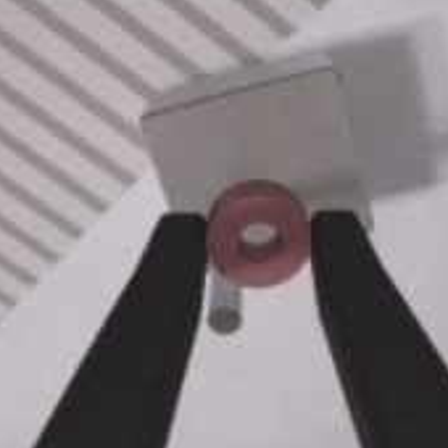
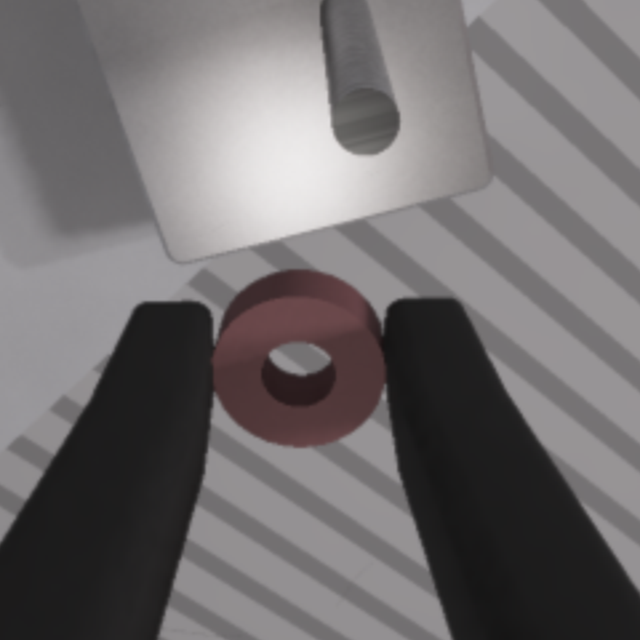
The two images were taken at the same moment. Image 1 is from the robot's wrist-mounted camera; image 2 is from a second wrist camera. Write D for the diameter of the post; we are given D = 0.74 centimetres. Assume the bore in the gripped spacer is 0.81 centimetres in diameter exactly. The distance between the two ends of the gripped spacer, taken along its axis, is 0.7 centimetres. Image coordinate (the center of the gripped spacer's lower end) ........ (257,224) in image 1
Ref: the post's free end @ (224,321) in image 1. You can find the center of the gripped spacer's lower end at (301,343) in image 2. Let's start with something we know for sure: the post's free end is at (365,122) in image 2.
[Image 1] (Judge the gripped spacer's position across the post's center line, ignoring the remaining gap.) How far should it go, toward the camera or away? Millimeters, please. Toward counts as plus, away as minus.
-25 mm
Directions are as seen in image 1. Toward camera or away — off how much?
25 mm toward the camera.
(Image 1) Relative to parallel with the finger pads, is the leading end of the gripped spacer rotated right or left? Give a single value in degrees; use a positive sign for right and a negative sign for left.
-3
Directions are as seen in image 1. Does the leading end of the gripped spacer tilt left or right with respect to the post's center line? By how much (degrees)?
Left, 3 degrees
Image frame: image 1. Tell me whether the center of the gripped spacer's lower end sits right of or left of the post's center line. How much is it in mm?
Right, 6 mm
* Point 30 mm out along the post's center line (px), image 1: (219,420)
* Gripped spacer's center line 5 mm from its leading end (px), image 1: (258,237)
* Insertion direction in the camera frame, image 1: [-0.05, -0.51, 0.86]
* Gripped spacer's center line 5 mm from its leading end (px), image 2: (299,365)
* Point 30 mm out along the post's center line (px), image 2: (387,233)
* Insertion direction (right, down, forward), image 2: [-0.05, -0.51, 0.86]
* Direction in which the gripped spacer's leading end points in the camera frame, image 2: [0.00, -0.51, 0.86]
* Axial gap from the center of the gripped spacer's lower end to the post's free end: 4 mm
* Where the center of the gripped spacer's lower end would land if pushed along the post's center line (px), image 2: (300,328)
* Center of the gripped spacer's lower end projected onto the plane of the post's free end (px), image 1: (257,215)
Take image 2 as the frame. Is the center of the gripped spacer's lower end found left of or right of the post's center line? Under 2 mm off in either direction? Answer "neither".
Left
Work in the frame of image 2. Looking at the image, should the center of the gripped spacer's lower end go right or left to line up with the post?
Right
